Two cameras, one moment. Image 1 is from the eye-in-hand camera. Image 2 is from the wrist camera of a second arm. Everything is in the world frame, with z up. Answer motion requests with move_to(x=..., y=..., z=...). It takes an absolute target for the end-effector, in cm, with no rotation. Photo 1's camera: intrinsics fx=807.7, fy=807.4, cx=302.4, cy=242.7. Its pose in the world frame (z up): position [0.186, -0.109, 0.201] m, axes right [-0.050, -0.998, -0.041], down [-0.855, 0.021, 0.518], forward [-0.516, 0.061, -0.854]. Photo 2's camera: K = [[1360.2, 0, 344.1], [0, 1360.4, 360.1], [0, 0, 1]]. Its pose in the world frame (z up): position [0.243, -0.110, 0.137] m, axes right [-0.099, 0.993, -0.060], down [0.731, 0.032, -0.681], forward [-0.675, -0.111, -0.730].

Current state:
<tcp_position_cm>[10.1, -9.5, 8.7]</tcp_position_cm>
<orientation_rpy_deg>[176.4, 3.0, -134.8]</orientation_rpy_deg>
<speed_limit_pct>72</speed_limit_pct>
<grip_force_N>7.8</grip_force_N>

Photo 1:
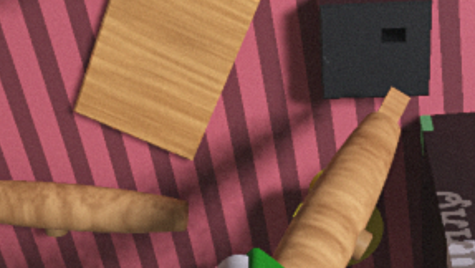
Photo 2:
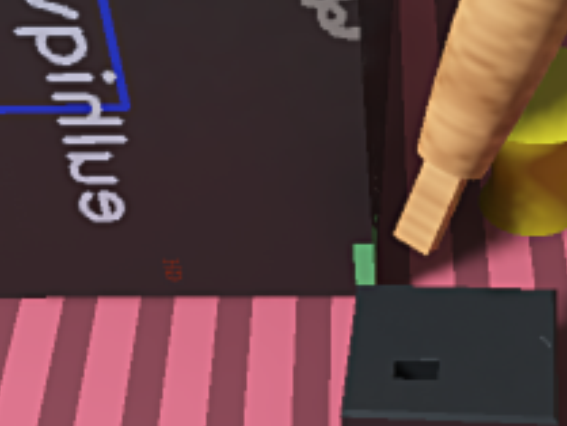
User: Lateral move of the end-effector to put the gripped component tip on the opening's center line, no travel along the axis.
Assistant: move_to(x=11.2, y=-9.4, z=8.7)
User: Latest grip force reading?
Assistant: 7.8 N
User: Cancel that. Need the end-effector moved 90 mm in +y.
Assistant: move_to(x=10.1, y=-0.5, z=8.7)
